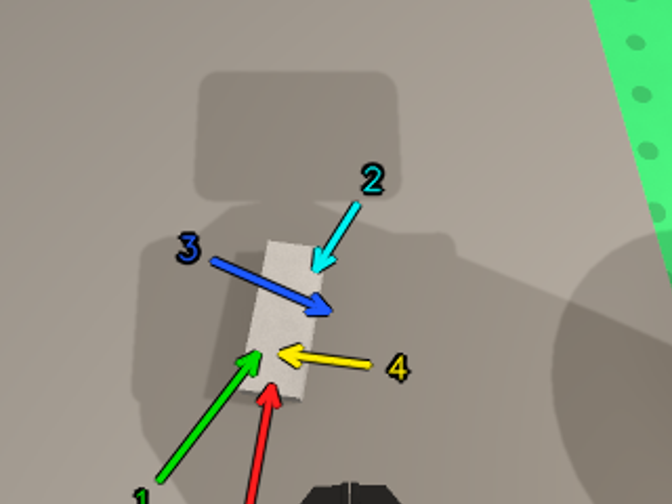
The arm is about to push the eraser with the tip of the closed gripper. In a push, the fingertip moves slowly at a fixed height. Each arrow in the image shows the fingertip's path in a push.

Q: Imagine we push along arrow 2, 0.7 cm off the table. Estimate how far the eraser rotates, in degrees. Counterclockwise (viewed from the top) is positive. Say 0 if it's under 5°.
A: 0
